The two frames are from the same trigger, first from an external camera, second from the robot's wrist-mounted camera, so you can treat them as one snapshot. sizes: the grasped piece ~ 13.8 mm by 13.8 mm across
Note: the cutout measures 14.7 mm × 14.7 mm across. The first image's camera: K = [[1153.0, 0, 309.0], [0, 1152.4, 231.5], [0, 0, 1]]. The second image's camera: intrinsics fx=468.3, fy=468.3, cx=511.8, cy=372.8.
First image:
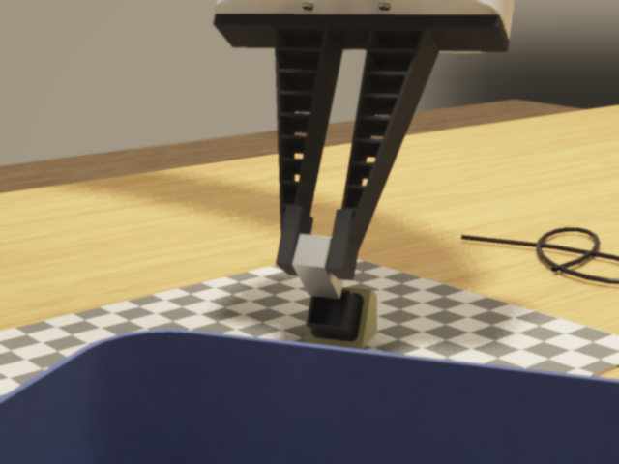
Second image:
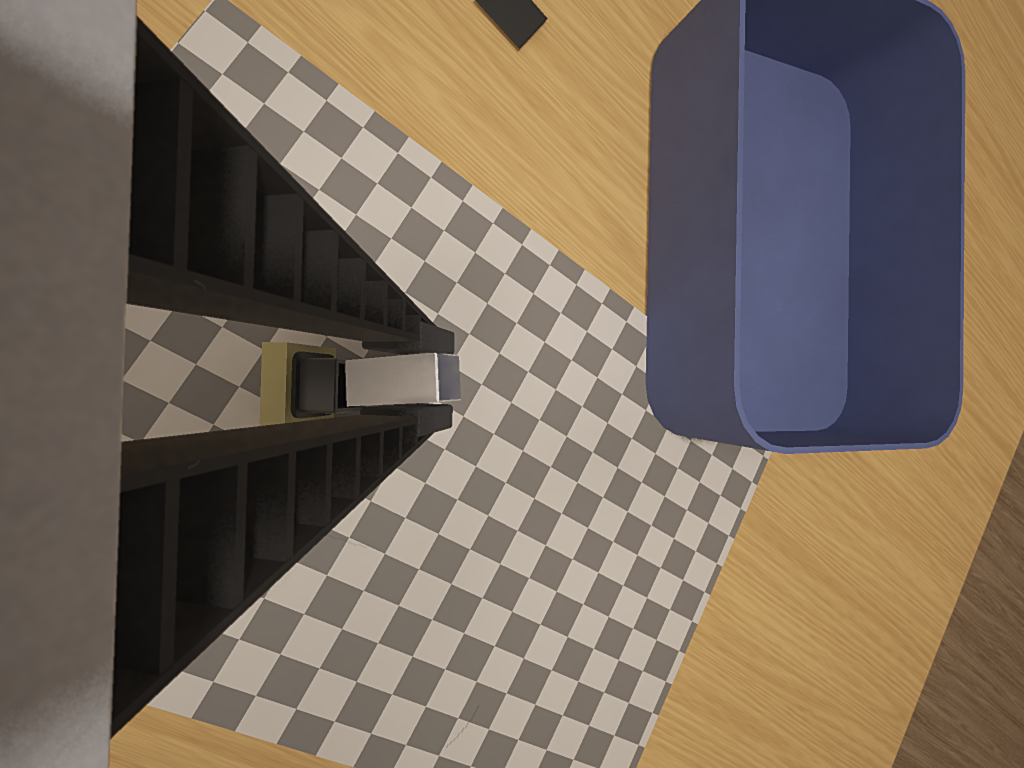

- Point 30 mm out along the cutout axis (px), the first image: (305, 290)
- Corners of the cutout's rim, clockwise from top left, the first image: (315, 290), (346, 293), (341, 326), (309, 322)

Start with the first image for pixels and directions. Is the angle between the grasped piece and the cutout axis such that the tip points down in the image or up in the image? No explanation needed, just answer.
Down
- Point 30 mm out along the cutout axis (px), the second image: (434, 388)

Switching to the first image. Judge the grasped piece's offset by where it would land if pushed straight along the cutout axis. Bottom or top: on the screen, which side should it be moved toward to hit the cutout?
bottom

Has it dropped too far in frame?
No
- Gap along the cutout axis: 9 mm
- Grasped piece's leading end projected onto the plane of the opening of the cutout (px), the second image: (335, 382)
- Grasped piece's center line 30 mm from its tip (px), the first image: (312, 251)
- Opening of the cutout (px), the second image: (350, 385)

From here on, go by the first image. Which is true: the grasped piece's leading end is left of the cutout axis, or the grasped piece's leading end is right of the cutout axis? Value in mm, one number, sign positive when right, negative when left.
3
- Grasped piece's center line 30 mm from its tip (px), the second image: (444, 377)
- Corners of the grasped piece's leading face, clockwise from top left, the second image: (345, 362), (372, 363), (374, 402), (346, 404)
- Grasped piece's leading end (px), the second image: (360, 383)
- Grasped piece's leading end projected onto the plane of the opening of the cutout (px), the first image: (333, 288)

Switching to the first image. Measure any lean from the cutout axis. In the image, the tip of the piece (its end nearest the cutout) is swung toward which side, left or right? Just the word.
left

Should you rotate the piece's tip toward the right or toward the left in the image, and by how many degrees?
Toward the right, 6°
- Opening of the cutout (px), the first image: (328, 308)
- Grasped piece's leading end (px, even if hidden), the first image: (327, 282)
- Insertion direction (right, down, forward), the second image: [-0.98, -0.02, 0.21]
